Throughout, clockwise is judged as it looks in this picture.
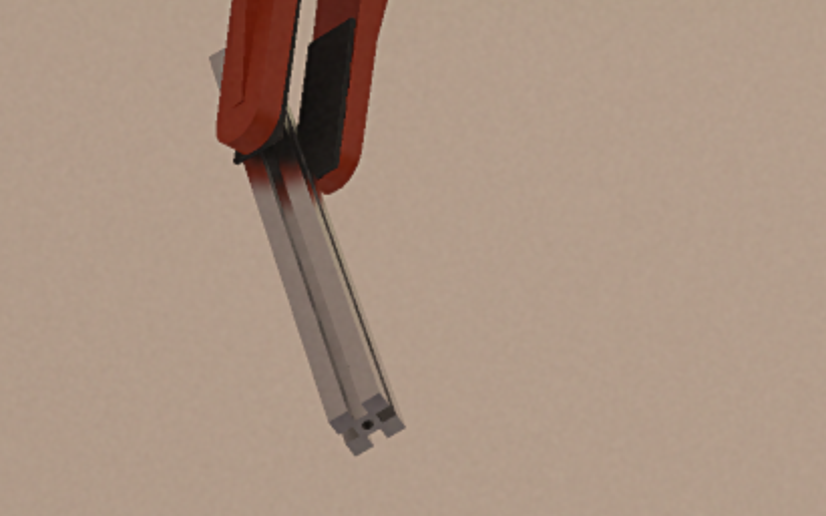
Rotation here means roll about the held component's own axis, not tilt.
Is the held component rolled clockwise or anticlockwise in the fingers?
Clockwise
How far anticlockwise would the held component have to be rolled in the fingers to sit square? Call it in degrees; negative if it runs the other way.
+24.1
